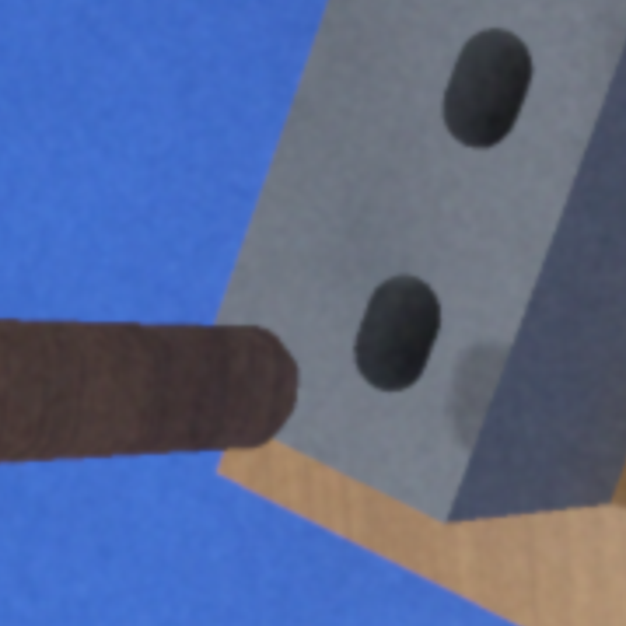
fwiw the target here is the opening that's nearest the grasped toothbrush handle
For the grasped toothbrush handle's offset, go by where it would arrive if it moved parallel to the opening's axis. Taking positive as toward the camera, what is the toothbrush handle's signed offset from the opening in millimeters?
+2.8 mm
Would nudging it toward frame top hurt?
No
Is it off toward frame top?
No
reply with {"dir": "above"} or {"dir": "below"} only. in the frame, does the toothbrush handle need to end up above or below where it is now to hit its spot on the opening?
{"dir": "above"}
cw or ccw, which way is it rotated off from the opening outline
ccw
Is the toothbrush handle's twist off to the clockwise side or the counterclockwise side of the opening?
counterclockwise
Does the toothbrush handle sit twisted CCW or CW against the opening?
It sits twisted 15° CCW.
